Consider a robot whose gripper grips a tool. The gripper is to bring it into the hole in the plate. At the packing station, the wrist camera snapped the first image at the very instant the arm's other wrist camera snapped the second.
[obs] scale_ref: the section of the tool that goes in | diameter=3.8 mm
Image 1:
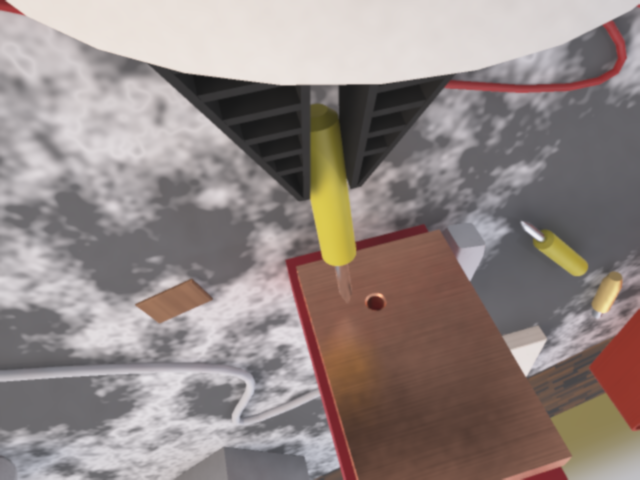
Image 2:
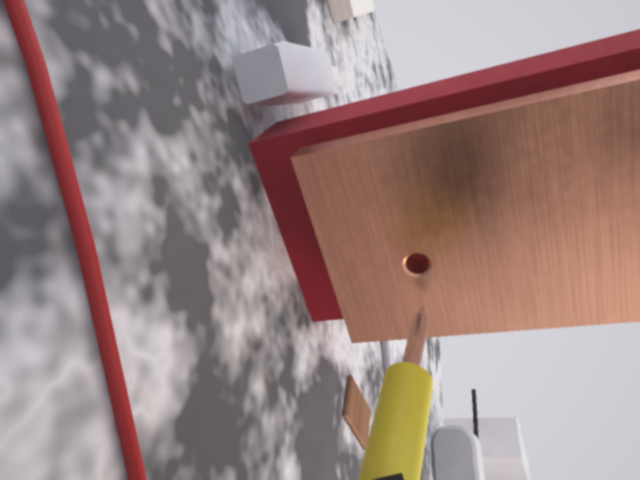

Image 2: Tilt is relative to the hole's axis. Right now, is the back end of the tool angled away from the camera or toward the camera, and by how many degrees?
Away from the camera, 4 degrees
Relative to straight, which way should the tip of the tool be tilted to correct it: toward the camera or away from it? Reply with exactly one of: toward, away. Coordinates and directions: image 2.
away
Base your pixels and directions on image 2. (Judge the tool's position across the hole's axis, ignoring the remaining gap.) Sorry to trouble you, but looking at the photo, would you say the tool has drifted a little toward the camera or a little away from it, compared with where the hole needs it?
away
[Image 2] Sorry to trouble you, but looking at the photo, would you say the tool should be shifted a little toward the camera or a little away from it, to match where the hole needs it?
toward
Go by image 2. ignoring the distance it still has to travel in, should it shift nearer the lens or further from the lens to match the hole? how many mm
nearer the lens, 9 mm
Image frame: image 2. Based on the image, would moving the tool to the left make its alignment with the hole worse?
No
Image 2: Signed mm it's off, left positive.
-3 mm
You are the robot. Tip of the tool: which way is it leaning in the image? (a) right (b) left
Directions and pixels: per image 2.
a
